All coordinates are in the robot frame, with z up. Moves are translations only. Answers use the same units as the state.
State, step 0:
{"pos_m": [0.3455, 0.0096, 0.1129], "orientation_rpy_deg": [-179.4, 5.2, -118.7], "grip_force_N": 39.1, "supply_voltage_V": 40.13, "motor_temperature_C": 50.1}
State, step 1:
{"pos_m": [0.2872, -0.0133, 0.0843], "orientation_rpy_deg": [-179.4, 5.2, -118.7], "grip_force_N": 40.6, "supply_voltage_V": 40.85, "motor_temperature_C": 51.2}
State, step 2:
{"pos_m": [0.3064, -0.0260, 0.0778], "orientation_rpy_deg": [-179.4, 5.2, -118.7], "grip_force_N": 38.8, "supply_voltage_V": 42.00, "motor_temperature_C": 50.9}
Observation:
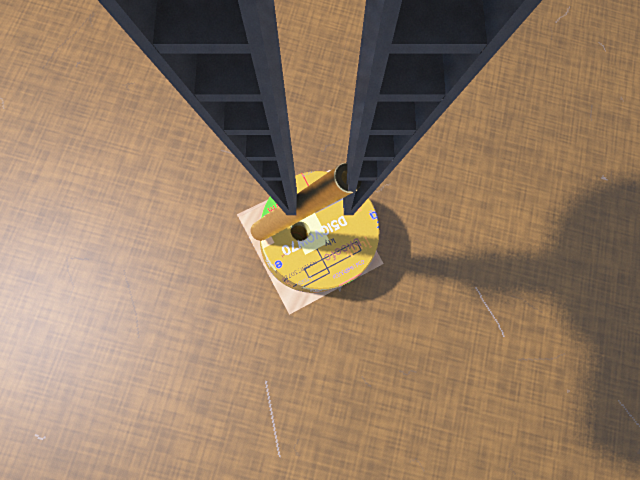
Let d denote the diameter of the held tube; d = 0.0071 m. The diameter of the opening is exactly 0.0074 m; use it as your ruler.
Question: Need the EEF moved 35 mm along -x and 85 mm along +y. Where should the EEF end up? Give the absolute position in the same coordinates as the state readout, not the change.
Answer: [0.2714, 0.0590, 0.0778]
